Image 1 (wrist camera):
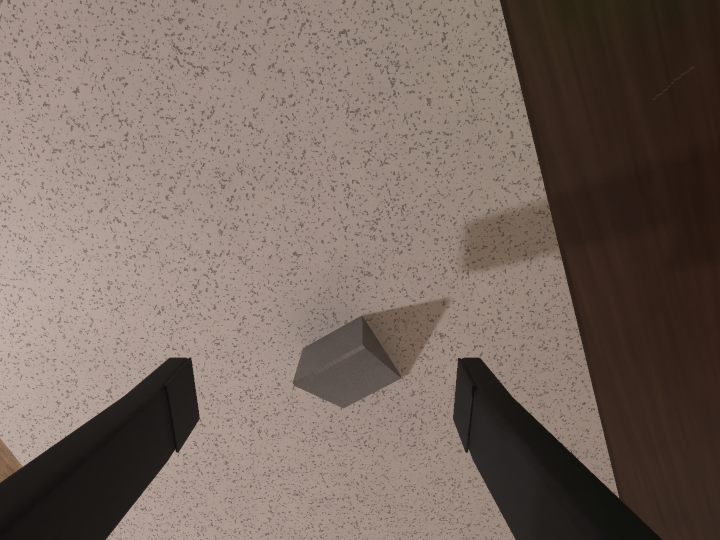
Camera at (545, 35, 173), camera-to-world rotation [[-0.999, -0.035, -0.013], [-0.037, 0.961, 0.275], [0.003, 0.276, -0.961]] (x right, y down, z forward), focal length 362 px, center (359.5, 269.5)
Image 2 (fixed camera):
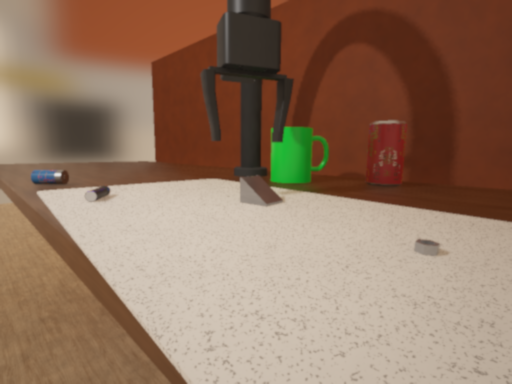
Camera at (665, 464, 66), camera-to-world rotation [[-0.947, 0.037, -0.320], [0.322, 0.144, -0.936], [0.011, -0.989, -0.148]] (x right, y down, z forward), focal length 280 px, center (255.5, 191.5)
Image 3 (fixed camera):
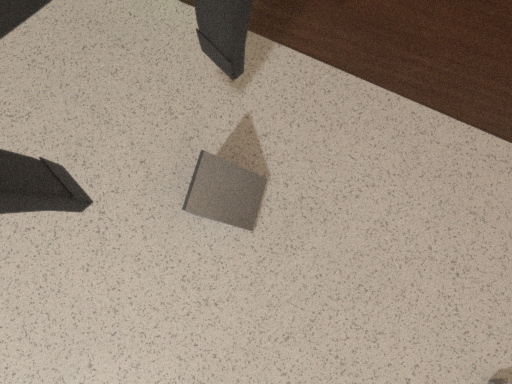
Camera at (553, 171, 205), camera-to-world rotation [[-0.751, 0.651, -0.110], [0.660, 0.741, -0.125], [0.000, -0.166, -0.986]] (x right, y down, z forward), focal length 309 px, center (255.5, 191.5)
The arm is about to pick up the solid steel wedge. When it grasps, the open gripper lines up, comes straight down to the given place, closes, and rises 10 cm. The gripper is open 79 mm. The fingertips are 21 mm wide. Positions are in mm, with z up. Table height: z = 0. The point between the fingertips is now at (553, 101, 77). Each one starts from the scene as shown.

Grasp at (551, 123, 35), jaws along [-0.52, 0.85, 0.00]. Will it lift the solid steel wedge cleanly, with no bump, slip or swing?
No.

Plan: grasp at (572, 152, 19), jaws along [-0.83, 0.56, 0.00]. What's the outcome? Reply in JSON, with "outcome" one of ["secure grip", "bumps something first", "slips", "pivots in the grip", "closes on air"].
{"outcome": "closes on air"}

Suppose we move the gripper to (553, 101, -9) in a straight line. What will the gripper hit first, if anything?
The table
